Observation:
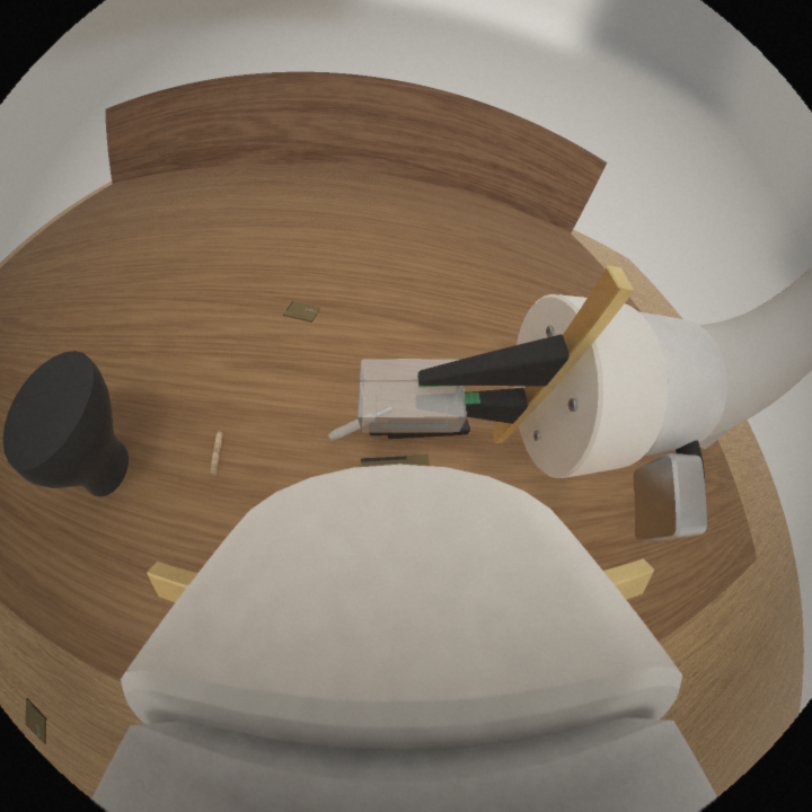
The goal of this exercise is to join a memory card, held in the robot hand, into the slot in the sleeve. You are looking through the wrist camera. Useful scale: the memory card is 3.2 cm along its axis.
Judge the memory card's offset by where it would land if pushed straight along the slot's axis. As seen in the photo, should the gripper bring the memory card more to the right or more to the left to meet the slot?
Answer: It should bring it more to the right.
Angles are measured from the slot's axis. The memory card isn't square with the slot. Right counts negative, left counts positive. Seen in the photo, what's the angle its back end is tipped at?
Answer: -6°
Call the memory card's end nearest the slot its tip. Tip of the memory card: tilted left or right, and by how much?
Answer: Left by 6°
